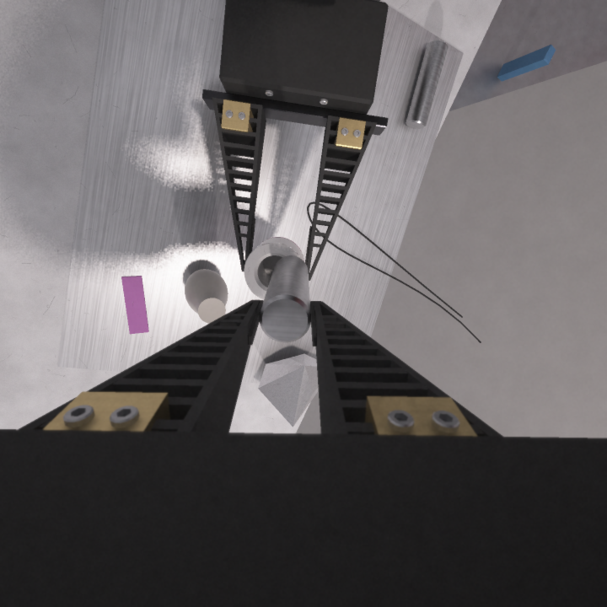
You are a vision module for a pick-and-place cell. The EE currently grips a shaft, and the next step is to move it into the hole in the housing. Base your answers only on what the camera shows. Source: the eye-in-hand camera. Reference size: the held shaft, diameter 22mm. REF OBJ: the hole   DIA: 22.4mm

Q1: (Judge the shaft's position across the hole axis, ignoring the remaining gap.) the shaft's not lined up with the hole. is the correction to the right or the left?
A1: to the left

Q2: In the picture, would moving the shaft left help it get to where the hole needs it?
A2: Yes

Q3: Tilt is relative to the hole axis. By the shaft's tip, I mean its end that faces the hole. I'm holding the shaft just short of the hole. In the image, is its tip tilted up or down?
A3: Up
